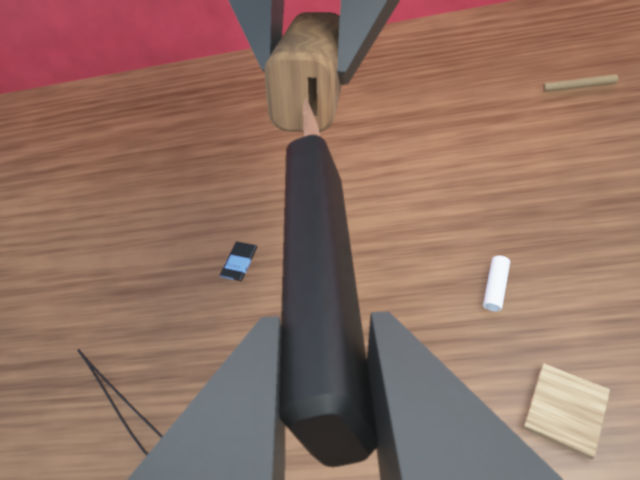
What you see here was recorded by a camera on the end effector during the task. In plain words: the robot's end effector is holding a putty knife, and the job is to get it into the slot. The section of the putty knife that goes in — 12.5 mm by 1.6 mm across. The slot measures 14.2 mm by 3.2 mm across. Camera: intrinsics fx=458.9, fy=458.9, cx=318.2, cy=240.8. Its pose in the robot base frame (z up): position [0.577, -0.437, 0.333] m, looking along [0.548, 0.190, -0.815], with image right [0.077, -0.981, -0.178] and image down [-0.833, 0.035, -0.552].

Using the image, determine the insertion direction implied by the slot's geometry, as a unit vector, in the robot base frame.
[0.96, 0.00, -0.29]
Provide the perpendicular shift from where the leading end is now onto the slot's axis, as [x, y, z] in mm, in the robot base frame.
[1.5, -1.4, 5.0]
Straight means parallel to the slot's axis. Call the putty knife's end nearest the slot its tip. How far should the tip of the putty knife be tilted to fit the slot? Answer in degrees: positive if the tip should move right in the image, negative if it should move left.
+9°
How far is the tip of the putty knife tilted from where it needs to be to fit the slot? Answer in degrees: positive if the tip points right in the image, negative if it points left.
-9°
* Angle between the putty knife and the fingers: 0 degrees
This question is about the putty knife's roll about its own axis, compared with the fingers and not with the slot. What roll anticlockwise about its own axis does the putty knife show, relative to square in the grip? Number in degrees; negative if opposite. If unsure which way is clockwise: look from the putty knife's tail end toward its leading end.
19
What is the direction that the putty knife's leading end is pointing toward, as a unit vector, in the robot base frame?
[0.95, 0.16, -0.25]
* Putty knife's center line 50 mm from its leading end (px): (315, 189)
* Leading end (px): (311, 111)
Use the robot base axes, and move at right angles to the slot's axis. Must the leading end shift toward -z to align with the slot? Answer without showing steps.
No
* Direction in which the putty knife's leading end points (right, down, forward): [-0.04, -0.65, 0.76]
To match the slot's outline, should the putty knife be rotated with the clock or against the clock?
with
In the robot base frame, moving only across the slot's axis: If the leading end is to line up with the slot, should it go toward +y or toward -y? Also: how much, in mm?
-y, 1 mm
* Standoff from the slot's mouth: 1 mm
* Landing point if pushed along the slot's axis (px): (311, 111)
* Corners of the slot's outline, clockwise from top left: (307, 77), (316, 77), (317, 116), (309, 115)
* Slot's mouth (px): (312, 97)
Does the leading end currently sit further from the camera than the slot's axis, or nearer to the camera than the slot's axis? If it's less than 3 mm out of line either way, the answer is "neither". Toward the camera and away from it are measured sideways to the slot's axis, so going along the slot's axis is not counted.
Further
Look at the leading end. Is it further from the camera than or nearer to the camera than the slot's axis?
Further
